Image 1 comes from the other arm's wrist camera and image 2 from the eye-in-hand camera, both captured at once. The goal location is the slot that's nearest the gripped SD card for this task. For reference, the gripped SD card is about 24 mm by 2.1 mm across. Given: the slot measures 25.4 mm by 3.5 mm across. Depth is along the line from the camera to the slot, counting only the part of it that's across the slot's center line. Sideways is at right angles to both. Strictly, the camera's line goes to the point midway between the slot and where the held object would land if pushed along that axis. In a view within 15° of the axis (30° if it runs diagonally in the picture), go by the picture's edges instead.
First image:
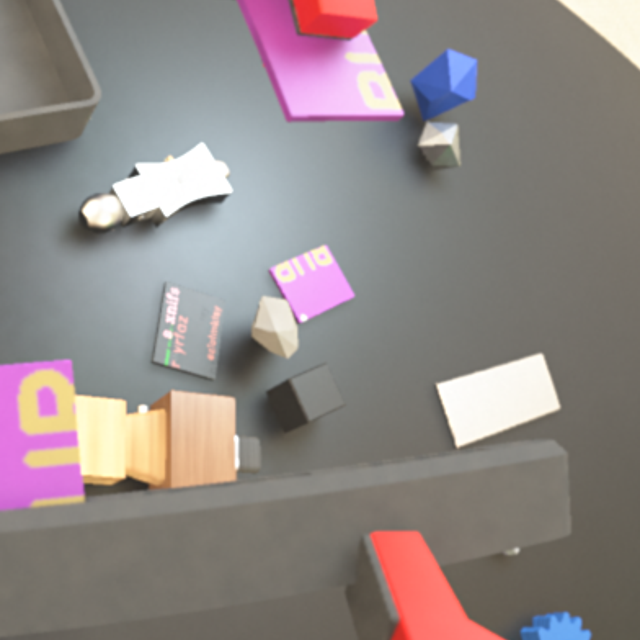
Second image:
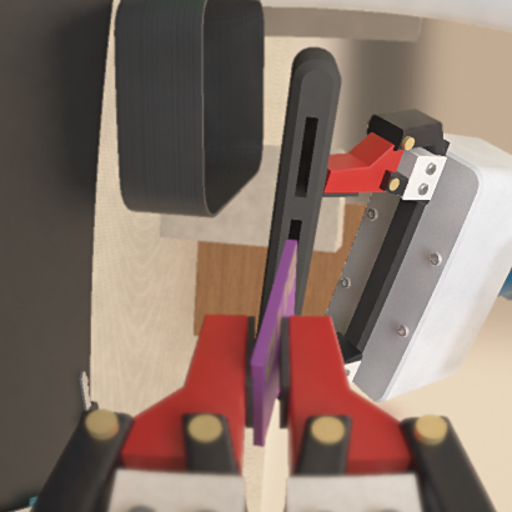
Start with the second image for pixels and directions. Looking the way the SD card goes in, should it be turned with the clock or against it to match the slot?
With it
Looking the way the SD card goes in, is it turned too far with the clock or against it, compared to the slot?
Against it
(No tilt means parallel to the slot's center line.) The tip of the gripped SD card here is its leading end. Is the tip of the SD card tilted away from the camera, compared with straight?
No
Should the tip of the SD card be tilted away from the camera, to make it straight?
Yes
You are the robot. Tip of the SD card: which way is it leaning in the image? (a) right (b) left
a
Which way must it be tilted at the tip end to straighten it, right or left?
left
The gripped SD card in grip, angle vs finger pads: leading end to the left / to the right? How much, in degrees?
right, 11°
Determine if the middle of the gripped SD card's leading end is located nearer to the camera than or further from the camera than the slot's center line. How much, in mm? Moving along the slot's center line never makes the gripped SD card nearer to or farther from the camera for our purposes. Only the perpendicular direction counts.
further, 1.5 mm
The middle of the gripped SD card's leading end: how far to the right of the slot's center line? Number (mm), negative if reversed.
-5.8
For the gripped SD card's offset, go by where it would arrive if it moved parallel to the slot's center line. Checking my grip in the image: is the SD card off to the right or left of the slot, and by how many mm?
Left, 5.8 mm
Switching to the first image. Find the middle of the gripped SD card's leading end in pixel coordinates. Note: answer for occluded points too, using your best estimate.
(348, 118)
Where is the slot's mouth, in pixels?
(424, 457)
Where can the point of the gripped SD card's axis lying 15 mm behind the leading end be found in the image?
(318, 48)
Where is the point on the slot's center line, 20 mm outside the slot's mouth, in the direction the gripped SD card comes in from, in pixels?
(411, 330)
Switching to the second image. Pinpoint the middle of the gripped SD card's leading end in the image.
(290, 285)
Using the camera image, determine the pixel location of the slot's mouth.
(306, 158)
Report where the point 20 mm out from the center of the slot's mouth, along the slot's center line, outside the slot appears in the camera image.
(309, 191)
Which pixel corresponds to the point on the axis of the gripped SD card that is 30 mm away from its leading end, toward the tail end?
(260, 400)
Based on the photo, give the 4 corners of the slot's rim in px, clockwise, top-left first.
(306, 116), (318, 117), (306, 197), (294, 196)
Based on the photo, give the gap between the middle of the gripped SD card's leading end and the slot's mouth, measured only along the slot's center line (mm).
57.4 mm
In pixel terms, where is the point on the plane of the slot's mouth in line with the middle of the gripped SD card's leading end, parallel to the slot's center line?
(286, 164)
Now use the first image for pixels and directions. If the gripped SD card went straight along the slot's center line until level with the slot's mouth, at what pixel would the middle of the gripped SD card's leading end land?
(393, 458)
